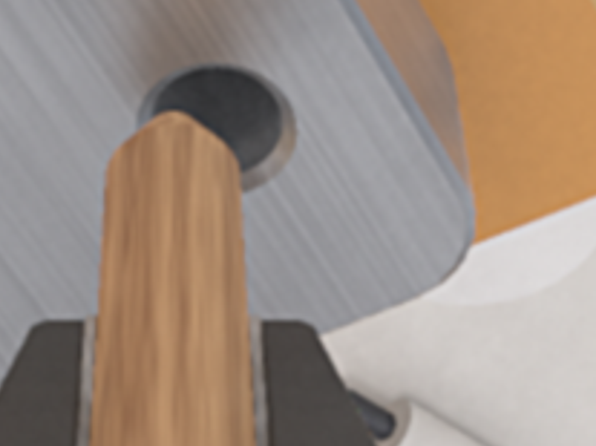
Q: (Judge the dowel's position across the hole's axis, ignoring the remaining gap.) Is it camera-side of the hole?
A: Yes.

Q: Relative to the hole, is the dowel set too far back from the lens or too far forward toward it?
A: Too far forward toward the lens, 0.9 mm.

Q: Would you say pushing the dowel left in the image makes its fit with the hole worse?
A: Yes

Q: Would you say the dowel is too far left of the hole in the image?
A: Yes

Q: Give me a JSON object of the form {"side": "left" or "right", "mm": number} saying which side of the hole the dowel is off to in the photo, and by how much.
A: {"side": "left", "mm": 3.6}

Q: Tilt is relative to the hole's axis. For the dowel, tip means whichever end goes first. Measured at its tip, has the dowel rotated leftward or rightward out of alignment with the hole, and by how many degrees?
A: Leftward, 3°

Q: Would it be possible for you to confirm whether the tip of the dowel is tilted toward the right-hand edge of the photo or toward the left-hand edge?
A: It is tilted toward the left-hand edge.

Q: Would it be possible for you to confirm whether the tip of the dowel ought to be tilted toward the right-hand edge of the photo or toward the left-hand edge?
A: It ought to be tilted toward the right-hand edge.
